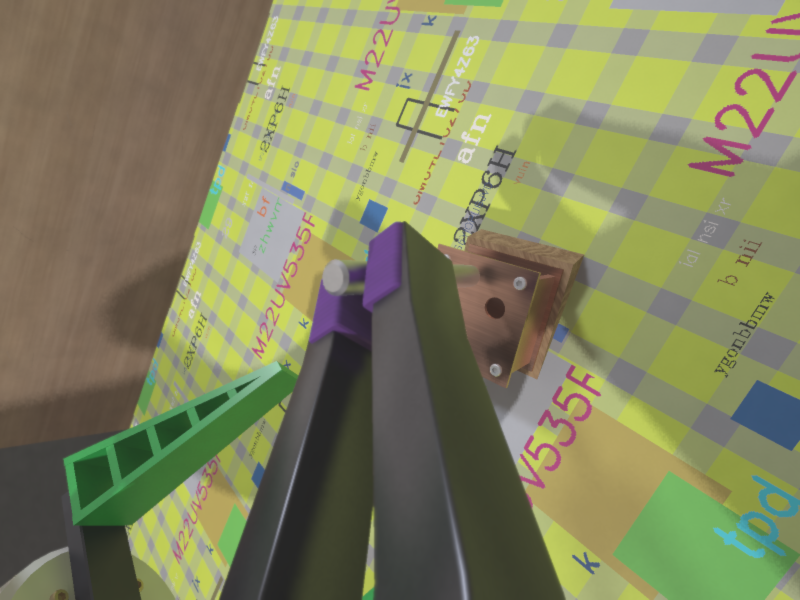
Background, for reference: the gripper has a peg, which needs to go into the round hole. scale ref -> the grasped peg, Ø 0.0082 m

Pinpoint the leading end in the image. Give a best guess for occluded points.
(470, 275)
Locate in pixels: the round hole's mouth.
(494, 308)
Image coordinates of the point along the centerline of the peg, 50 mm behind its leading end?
(393, 277)
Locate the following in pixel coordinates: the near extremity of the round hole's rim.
(504, 306)
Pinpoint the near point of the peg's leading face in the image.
(478, 274)
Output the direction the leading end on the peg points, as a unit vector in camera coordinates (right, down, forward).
[0.57, -0.06, 0.82]
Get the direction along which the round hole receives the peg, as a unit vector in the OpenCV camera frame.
[0.63, -0.11, 0.77]
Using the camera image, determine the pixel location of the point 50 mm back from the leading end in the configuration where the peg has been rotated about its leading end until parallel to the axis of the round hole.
(382, 286)
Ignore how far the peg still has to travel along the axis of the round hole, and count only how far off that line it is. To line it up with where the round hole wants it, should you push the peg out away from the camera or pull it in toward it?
Pull in
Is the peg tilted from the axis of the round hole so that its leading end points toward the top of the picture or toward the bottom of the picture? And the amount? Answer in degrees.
down, 2.1°
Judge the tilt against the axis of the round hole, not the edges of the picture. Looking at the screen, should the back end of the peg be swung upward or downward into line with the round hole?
downward
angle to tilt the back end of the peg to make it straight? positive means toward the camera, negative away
-5.3°
